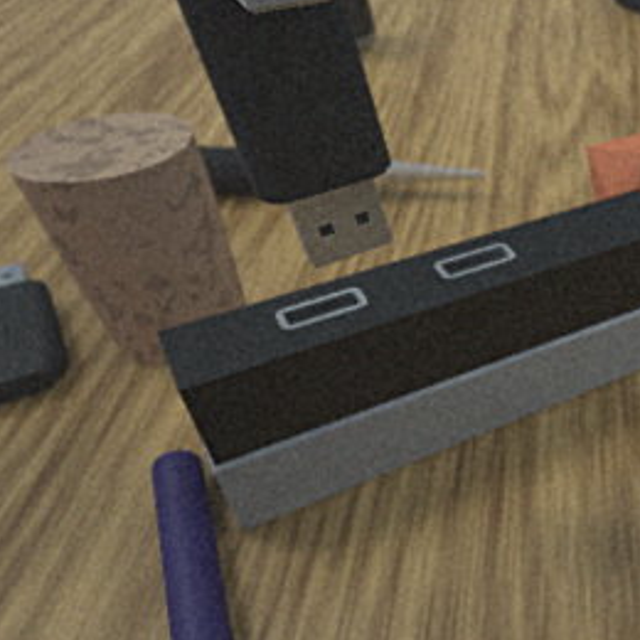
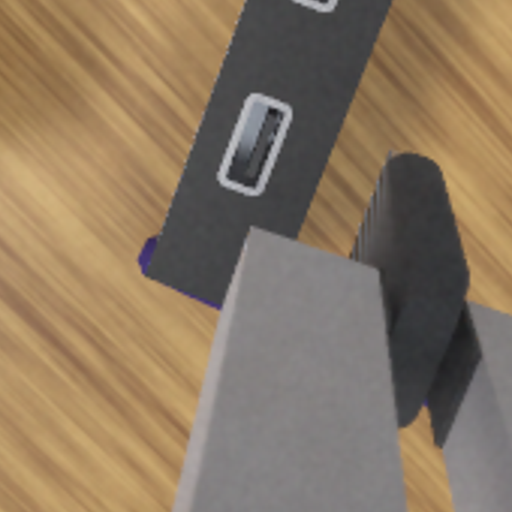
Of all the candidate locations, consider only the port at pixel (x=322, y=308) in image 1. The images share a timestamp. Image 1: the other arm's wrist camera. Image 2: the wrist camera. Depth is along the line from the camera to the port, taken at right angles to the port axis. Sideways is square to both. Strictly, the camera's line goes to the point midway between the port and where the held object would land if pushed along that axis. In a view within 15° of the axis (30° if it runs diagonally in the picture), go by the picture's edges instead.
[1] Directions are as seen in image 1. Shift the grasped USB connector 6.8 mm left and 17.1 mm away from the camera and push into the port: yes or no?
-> No. Swing the grasped USB connector's back end 2 degrees right, pivoting on its tip. Then make that move, and guide it straight in.
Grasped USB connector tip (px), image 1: (350, 249)
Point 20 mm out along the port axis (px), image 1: (288, 208)
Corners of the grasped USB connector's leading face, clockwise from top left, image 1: (306, 256), (384, 230), (394, 242), (315, 269)
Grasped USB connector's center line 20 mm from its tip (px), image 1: (309, 130)
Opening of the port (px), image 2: (254, 145)
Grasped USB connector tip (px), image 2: (389, 196)
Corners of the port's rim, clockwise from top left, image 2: (254, 99), (285, 111), (255, 189), (224, 178)
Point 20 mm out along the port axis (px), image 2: (245, 179)
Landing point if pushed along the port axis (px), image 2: (383, 160)
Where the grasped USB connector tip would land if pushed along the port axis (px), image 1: (380, 350)
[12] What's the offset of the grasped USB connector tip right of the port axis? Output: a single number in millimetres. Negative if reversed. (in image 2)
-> 18.3
